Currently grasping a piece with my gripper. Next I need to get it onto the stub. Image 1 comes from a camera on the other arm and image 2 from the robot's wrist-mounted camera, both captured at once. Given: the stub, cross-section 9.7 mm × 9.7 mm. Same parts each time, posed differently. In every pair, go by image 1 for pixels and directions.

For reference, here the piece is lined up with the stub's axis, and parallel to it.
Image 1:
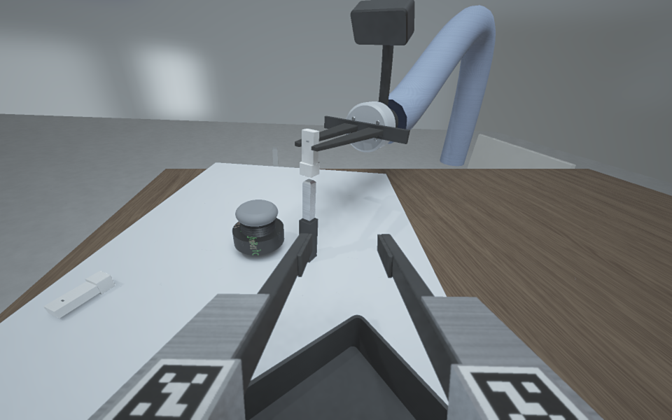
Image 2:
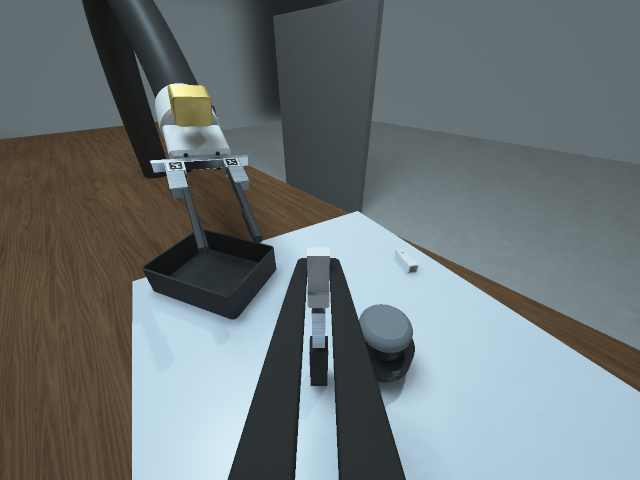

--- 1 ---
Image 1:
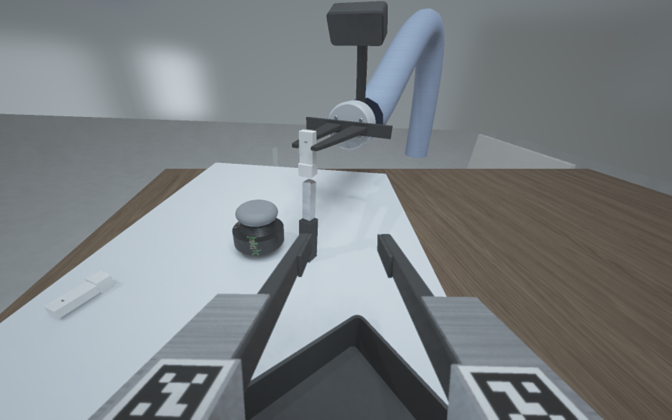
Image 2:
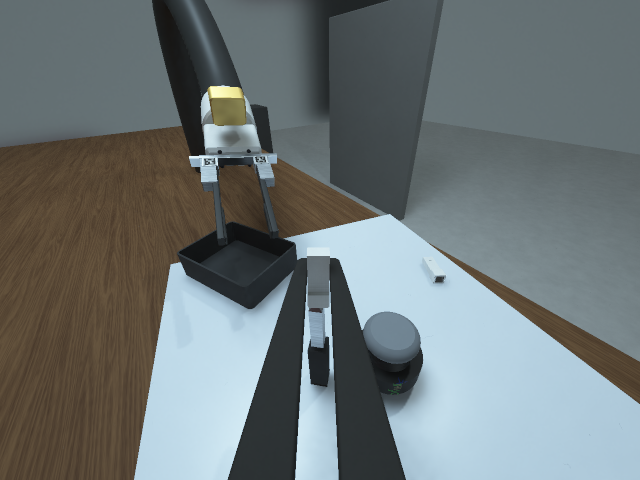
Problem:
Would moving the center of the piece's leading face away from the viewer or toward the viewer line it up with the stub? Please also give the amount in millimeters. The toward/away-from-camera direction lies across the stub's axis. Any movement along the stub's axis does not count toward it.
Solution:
0.9 mm toward

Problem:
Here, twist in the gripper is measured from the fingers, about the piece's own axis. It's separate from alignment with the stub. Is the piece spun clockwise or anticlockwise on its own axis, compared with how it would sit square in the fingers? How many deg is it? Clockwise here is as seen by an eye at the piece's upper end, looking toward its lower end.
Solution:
0°

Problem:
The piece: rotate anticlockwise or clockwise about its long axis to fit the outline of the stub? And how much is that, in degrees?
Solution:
10° clockwise
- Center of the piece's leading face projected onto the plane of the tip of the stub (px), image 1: (308, 179)
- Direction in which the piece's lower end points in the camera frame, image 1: [-0.04, 0.88, 0.47]
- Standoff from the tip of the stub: 5.2 mm
